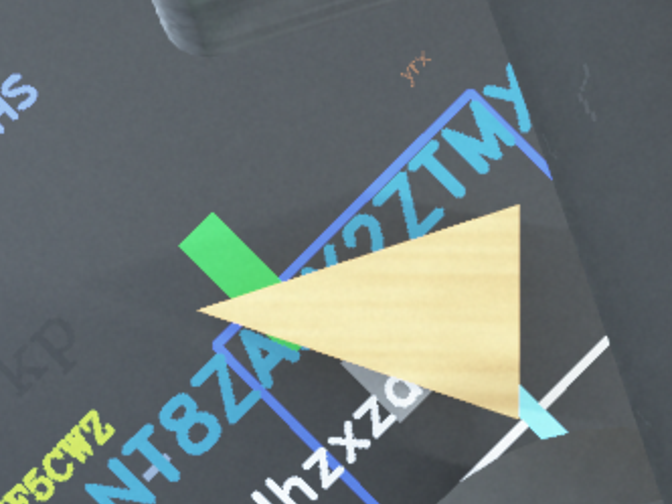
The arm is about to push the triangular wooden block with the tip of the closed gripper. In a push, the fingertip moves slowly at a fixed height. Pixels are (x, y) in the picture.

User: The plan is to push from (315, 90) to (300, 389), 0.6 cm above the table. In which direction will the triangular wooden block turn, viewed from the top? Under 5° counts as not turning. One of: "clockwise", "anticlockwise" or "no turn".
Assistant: anticlockwise
